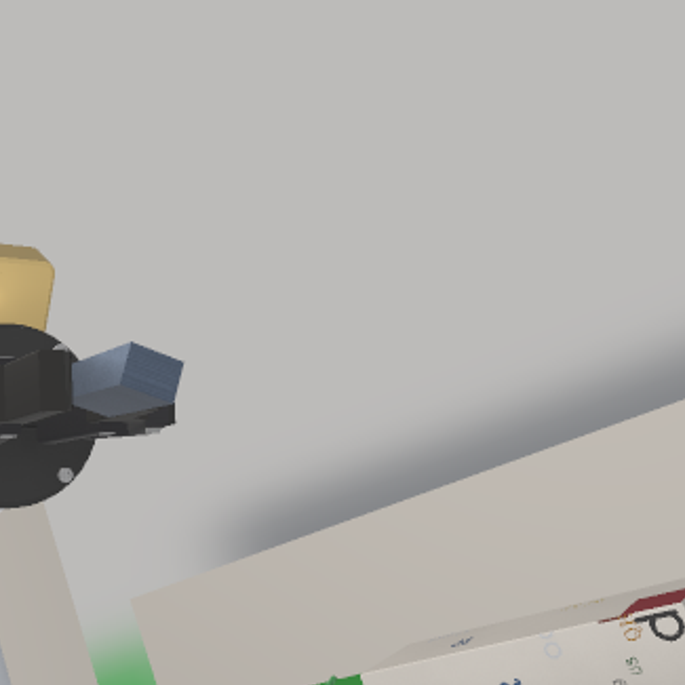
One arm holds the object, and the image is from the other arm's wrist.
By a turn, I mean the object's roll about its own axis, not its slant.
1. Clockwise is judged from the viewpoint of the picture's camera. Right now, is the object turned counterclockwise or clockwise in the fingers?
clockwise

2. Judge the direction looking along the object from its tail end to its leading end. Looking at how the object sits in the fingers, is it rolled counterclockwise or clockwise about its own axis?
counterclockwise

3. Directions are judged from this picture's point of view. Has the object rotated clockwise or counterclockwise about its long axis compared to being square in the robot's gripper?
clockwise
